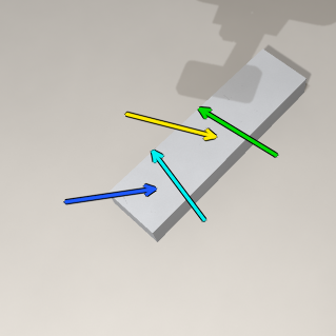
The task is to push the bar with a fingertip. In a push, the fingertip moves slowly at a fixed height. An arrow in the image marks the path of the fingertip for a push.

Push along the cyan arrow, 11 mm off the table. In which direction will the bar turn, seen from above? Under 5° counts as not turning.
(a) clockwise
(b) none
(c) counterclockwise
a
